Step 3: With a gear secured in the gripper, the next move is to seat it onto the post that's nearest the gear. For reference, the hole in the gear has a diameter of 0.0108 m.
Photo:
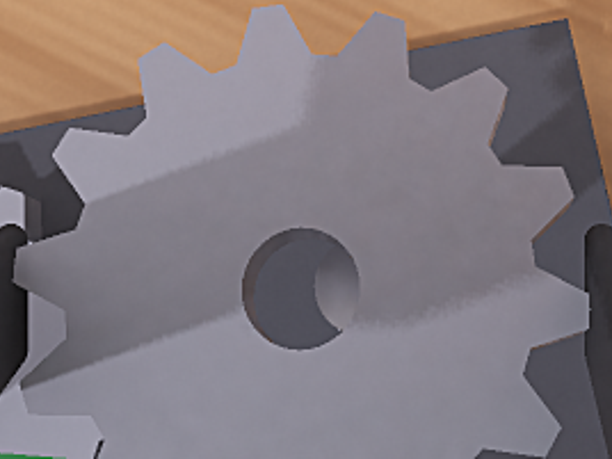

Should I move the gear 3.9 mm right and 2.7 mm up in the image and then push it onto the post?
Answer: Yes. It's already straight, so go ahead.
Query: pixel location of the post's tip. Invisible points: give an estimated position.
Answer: (362, 285)
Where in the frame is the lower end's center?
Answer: (309, 295)
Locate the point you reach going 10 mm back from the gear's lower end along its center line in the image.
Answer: (301, 289)
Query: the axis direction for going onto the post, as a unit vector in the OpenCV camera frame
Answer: [0.00, 0.32, 0.95]
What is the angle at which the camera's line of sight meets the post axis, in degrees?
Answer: 5
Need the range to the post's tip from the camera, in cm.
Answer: 21.4 cm
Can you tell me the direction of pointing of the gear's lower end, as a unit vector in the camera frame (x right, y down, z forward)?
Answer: [0.00, 0.32, 0.95]
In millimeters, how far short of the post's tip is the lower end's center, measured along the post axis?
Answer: Hard to tell when looking along the axis: probably 6 to 29 mm. A look from the side would help.
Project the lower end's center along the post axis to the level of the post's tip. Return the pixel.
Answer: (325, 310)
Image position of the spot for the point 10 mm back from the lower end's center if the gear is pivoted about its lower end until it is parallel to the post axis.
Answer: (301, 289)
